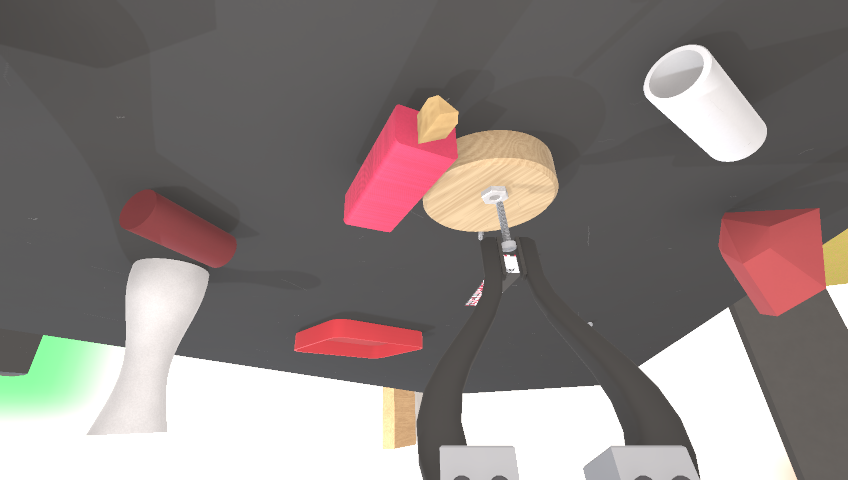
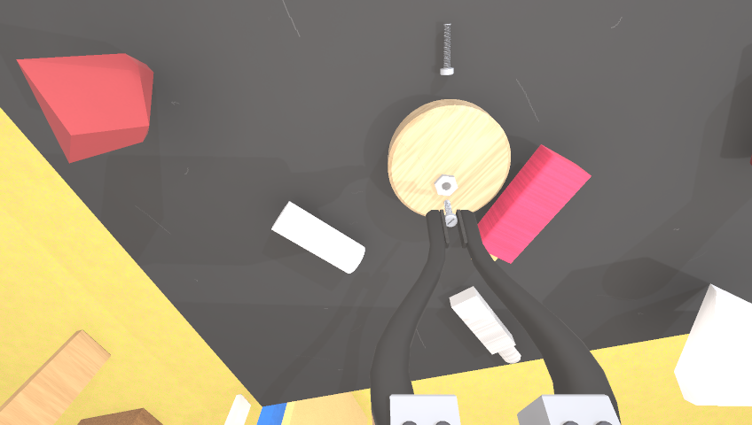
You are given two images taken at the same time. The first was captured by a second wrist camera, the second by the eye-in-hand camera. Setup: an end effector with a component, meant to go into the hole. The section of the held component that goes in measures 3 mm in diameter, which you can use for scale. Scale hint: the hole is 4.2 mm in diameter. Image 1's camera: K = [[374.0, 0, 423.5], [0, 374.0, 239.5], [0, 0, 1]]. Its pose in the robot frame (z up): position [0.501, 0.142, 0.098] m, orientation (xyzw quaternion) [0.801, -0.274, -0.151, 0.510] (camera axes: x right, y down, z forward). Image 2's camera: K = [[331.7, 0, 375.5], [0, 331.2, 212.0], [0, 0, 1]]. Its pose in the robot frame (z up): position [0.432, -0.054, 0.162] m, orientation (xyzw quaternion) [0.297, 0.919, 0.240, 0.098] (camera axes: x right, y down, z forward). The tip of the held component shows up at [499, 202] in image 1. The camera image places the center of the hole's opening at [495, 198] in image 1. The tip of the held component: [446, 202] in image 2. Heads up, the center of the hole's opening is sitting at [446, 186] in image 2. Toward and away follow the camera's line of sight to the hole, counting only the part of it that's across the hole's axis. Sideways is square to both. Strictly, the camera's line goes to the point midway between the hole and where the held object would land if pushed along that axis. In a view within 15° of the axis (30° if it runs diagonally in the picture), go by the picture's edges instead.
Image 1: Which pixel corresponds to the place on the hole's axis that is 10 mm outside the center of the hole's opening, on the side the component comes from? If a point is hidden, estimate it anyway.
[498, 219]

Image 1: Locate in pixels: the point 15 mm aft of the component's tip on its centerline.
[506, 238]

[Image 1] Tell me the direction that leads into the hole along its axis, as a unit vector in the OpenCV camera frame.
[-0.04, -0.90, 0.43]

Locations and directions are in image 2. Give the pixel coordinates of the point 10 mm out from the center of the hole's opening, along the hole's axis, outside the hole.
[449, 196]

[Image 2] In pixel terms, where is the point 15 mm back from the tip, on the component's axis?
[449, 216]

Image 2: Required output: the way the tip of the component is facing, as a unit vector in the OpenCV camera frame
[0.11, -0.44, 0.89]

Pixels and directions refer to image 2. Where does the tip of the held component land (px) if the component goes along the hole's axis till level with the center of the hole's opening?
[445, 196]

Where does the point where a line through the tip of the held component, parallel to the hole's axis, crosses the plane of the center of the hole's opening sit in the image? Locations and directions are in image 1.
[497, 190]

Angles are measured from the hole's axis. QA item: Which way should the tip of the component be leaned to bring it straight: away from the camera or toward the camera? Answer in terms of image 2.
The tip should be leaned 5° toward the camera.

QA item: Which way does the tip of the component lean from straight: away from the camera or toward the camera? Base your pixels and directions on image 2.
The tip leans 5° away from the camera.

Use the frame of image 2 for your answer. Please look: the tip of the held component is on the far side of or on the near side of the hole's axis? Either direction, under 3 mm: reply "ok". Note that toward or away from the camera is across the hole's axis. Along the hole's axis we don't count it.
far side

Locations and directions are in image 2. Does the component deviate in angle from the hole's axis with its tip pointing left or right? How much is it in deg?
right, 2°

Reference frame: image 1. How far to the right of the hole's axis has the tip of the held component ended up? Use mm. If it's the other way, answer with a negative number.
1
